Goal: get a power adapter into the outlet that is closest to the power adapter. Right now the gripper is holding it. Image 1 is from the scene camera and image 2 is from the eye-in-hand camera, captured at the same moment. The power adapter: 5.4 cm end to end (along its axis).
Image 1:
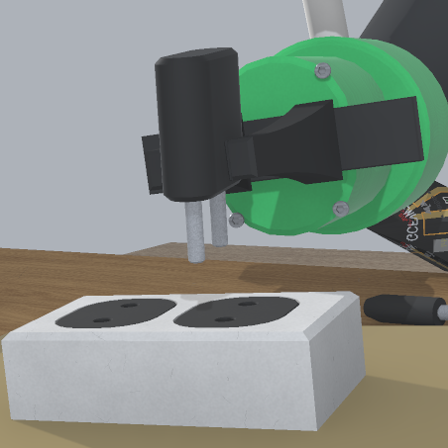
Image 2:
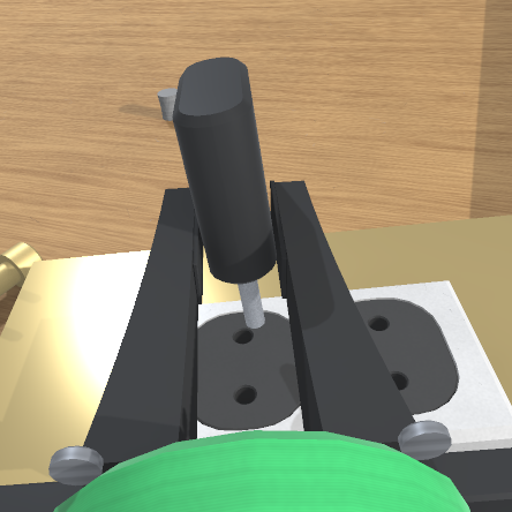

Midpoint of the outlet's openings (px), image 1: (237, 311)
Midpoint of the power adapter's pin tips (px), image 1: (208, 253)
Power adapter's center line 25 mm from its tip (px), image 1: (203, 161)
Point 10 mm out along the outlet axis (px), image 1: (233, 275)
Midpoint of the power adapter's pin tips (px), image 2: (253, 296)
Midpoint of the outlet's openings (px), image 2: (244, 363)
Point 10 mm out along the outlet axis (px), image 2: (239, 336)
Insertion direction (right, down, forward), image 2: [0.09, 0.81, 0.59]
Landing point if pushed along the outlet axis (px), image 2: (259, 344)
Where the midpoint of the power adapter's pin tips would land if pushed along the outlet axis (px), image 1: (215, 316)
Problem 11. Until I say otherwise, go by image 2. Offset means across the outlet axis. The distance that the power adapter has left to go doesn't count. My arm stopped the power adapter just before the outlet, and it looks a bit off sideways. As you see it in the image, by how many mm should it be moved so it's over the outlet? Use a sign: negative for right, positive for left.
+4.6 mm
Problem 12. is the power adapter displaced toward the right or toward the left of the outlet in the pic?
toward the right
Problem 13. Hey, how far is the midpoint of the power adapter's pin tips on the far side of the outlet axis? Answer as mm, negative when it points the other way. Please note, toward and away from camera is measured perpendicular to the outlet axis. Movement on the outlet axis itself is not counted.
5.5
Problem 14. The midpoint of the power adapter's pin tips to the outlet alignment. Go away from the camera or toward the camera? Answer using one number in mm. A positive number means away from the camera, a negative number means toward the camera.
-5.5
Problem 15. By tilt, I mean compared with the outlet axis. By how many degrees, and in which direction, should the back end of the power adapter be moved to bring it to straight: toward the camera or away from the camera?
3°, toward the camera
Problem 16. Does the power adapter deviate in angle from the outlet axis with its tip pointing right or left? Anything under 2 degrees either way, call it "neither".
Right
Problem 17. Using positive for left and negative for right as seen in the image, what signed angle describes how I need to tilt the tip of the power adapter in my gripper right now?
3°
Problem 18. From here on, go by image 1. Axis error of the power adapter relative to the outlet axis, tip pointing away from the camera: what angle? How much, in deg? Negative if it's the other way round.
4
